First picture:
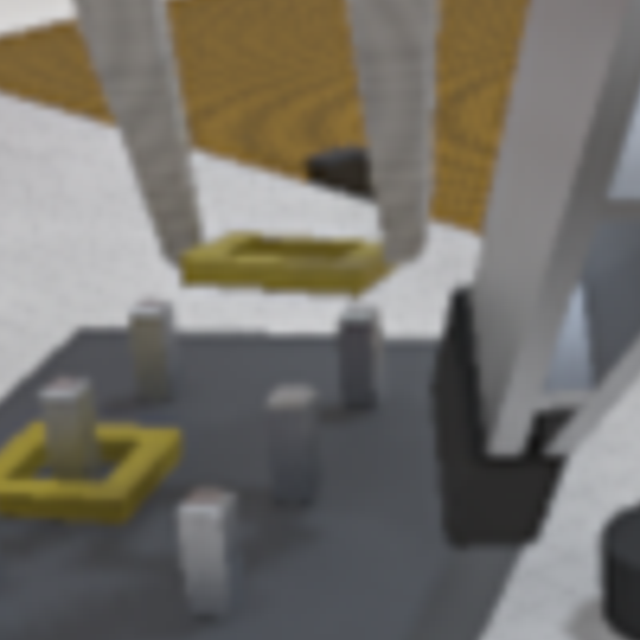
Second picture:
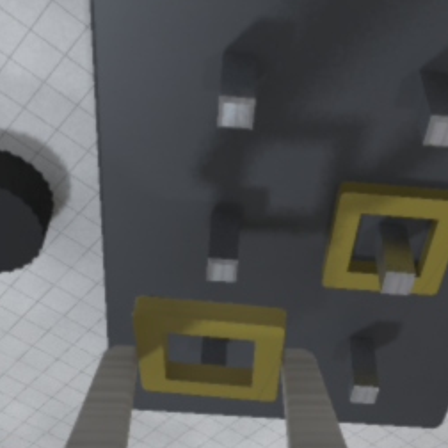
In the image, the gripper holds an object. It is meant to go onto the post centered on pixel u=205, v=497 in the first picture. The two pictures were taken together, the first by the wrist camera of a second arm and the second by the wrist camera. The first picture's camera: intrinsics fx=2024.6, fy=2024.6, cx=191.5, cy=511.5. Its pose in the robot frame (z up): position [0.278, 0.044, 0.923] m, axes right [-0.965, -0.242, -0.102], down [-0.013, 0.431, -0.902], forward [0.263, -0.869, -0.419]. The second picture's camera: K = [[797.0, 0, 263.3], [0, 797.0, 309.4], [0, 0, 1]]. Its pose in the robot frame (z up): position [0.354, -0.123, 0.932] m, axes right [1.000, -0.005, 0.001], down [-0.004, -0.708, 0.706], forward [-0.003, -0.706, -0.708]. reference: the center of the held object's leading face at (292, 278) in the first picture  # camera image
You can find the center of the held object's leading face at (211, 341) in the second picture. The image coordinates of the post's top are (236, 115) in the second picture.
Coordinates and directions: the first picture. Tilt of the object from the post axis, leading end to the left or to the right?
Left

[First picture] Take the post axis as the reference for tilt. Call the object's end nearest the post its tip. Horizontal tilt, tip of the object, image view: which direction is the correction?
Right

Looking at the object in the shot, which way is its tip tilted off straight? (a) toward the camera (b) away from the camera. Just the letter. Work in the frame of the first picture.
a

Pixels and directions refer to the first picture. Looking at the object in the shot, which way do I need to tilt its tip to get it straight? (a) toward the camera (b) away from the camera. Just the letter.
b

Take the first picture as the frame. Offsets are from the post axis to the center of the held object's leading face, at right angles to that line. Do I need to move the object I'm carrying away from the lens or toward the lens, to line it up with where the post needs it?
I need to move it toward the lens.

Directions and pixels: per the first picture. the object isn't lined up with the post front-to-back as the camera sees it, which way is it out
back, away from the camera

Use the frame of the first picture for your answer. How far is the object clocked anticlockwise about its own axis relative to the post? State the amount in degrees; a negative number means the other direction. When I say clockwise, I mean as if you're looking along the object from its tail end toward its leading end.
3
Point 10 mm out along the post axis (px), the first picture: (198, 430)
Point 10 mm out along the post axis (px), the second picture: (234, 147)
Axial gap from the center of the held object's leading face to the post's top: 17.8 mm
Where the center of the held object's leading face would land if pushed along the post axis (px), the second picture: (215, 279)
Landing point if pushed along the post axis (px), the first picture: (302, 388)

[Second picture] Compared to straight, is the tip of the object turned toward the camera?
Yes

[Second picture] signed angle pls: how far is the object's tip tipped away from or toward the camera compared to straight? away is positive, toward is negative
-10°

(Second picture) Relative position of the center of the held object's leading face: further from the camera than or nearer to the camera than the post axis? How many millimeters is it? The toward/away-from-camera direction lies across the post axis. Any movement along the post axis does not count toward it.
Further, 39.7 mm

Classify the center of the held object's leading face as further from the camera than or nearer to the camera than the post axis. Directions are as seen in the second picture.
Further
